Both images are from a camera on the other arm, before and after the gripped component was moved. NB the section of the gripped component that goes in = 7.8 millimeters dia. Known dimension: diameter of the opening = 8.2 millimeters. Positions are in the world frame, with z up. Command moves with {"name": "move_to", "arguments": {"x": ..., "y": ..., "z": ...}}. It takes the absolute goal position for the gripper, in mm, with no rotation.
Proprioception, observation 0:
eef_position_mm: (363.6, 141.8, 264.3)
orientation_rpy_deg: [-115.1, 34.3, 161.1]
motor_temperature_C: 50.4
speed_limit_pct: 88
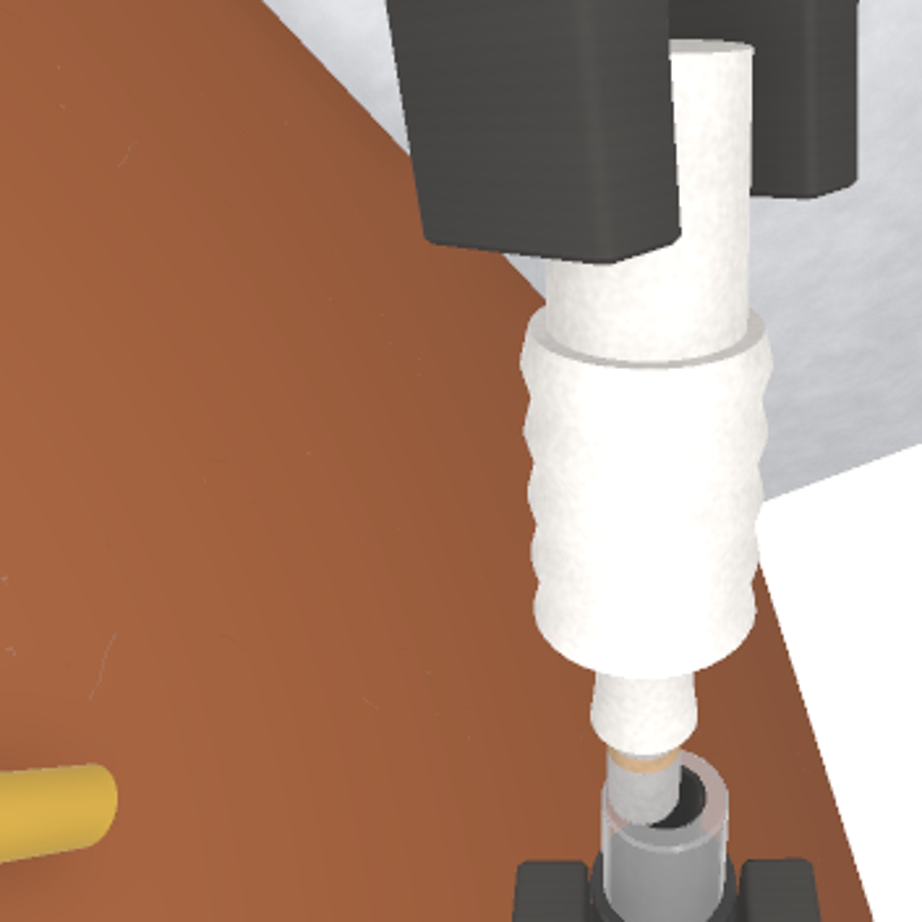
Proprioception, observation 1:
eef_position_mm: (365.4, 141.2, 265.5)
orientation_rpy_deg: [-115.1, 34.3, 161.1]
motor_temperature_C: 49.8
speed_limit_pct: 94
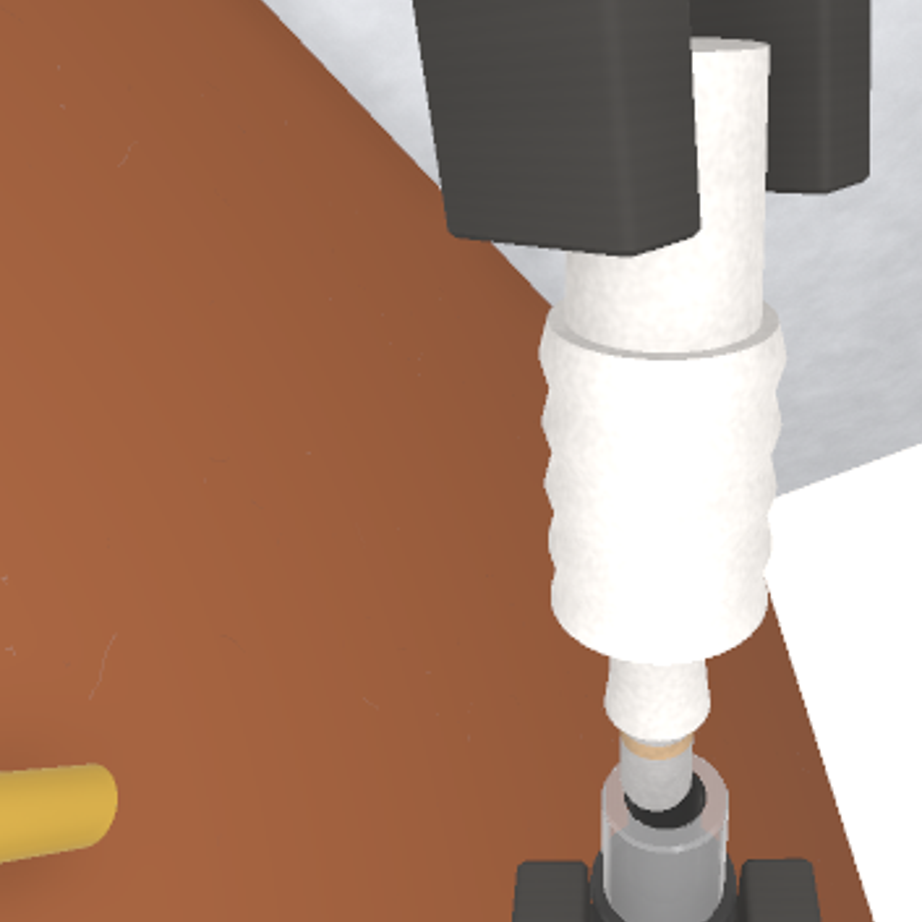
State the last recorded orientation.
[-115.1, 34.3, 161.1]

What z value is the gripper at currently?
265.5

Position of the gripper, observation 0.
(363.6, 141.8, 264.3)
